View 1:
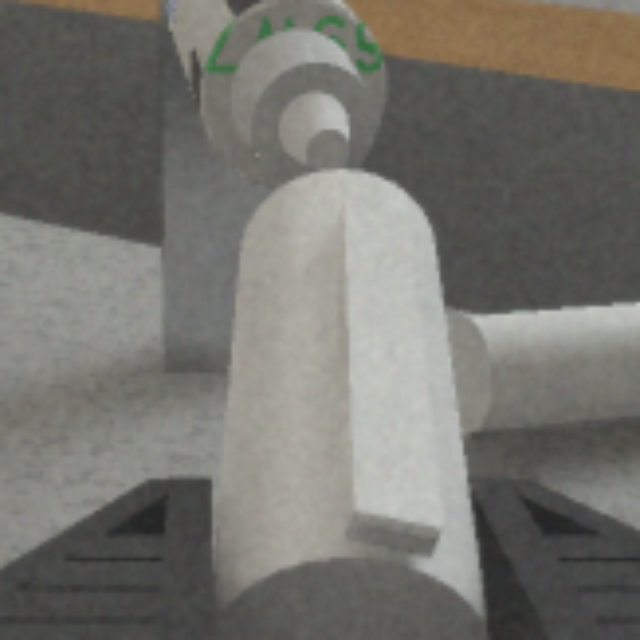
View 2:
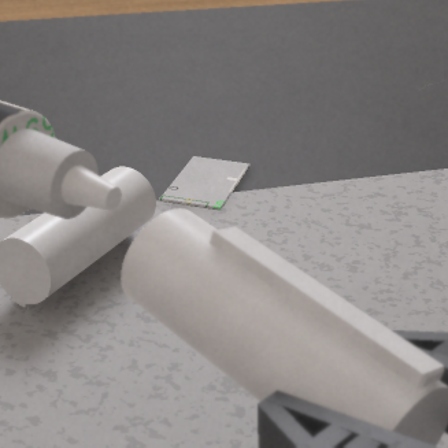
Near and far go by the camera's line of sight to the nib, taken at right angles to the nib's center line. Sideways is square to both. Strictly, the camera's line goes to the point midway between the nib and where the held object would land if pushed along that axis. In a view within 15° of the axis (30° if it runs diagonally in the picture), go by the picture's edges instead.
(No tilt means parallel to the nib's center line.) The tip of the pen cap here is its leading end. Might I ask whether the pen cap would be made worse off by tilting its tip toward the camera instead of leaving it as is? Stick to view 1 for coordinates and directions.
Yes
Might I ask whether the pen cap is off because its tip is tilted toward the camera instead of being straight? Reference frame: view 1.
Yes
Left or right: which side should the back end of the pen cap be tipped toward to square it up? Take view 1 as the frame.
Right
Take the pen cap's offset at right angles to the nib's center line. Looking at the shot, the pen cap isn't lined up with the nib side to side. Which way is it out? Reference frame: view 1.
Left
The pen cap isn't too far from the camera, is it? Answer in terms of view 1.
Yes, it is.
